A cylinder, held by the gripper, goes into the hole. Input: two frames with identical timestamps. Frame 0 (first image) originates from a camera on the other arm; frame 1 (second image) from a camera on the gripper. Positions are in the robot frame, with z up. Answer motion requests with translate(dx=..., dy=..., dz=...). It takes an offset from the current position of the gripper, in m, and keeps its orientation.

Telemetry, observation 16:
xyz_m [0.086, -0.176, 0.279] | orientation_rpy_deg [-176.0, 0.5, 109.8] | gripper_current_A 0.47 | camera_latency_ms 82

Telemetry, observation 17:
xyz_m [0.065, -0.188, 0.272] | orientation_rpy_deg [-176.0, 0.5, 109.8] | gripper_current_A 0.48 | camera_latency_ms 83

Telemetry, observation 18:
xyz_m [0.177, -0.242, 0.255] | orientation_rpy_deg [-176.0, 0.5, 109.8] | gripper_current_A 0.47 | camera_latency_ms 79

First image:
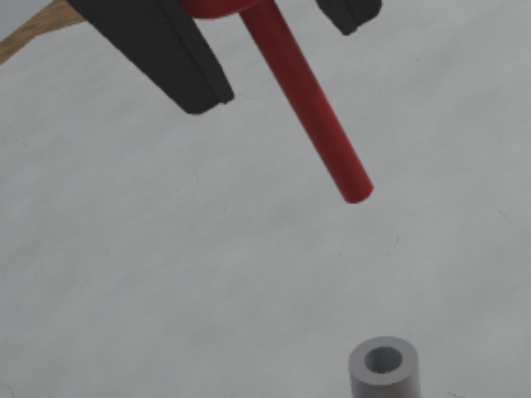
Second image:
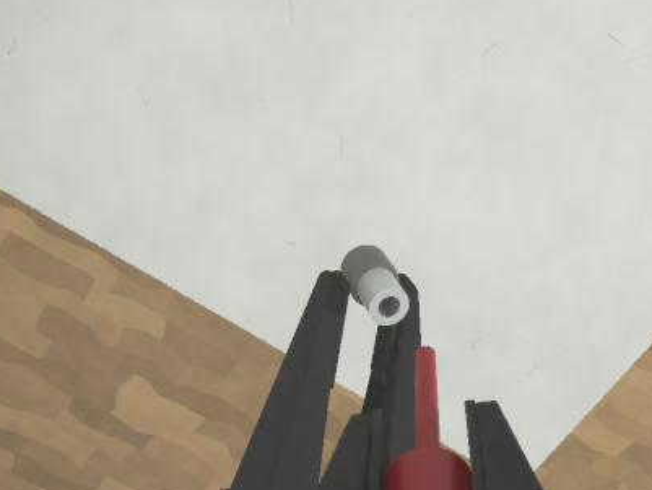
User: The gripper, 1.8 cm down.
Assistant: translate(dx=0.000, dy=0.000, dz=-0.018)

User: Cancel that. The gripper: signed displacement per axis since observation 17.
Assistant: [0.112, -0.054, -0.017]
